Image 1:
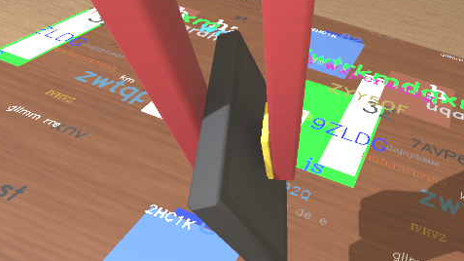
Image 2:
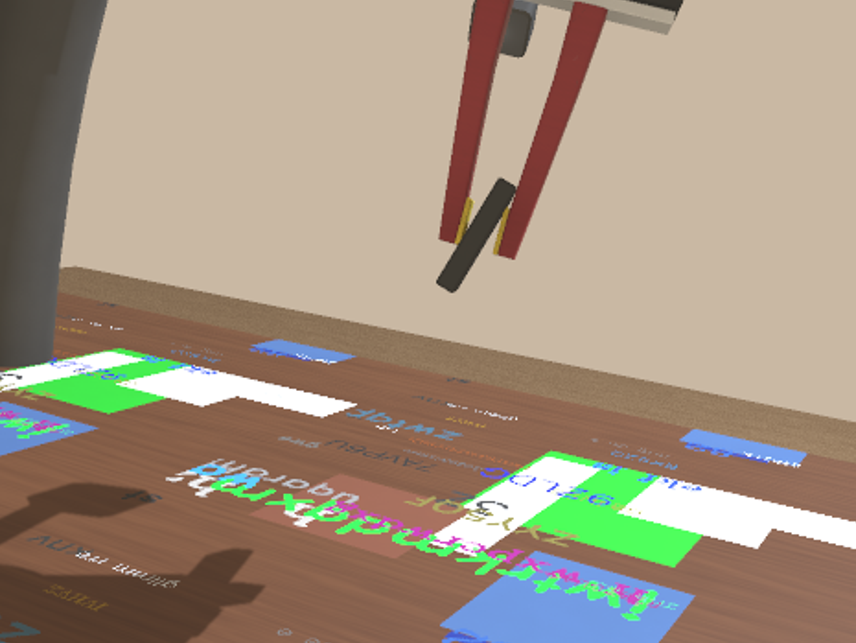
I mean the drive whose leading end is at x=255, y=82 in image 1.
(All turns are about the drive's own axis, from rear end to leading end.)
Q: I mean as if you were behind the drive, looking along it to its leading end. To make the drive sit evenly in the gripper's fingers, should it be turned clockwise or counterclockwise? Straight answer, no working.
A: clockwise
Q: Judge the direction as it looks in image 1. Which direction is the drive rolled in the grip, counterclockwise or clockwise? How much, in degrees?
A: counterclockwise, 16 degrees
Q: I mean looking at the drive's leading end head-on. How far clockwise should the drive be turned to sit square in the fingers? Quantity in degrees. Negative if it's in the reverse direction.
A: -16
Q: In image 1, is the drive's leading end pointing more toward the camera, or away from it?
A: away
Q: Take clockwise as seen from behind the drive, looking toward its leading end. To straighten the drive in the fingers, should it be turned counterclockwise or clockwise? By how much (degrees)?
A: clockwise, 16 degrees
